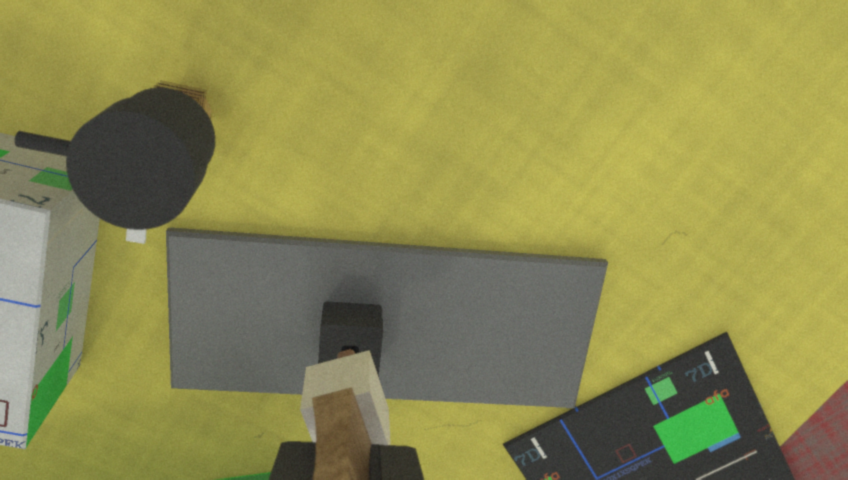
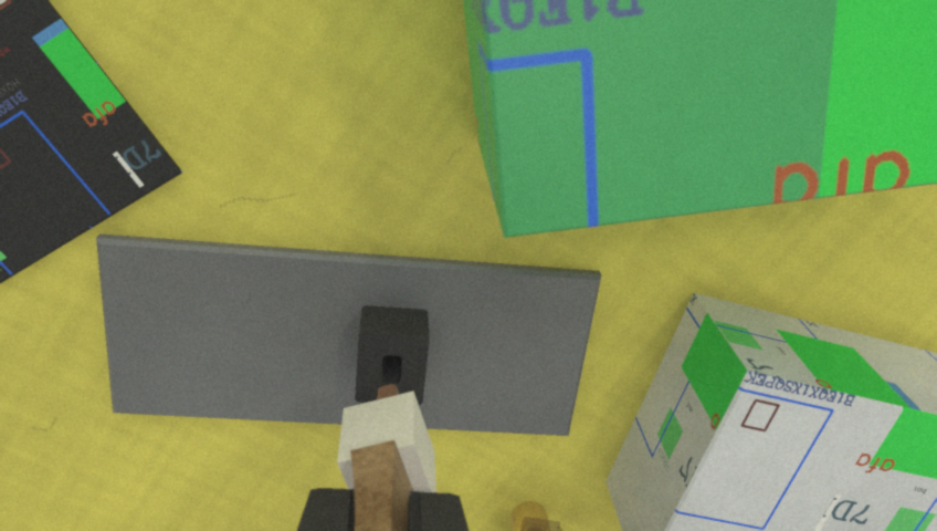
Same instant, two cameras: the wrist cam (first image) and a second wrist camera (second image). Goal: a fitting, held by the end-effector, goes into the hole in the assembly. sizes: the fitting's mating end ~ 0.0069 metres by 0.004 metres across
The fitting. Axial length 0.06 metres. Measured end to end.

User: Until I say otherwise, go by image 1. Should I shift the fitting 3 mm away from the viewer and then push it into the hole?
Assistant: Not yet. Twist the fitting 21° clockwise, as seen from its rear end. Then make that move, and guide it straight in.

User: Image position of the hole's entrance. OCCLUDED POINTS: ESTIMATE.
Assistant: (349, 358)

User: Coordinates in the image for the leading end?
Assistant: (349, 362)

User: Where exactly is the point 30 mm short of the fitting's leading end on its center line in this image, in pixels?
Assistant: (345, 445)

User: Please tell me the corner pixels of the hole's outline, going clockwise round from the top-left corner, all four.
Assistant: (341, 344), (359, 345), (357, 371), (339, 370)

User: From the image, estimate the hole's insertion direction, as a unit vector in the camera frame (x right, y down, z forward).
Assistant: [-0.07, -0.40, 0.91]

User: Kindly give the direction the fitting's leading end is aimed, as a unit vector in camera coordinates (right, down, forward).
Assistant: [-0.07, -0.38, 0.92]

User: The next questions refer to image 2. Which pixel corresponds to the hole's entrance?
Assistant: (391, 369)

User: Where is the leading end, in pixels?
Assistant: (390, 397)

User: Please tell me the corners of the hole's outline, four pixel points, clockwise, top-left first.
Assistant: (382, 354), (402, 356), (400, 384), (380, 383)

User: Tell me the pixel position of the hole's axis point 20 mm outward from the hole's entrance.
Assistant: (389, 427)

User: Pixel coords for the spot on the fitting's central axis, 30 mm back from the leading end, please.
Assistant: (387, 502)

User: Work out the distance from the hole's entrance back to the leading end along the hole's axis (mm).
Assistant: 6 mm

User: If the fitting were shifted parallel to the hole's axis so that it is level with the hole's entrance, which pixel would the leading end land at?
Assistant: (391, 380)

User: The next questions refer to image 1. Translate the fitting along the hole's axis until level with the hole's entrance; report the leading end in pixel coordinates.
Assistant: (349, 348)

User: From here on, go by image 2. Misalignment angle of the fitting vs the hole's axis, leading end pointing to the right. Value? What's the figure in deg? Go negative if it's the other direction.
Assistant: 0
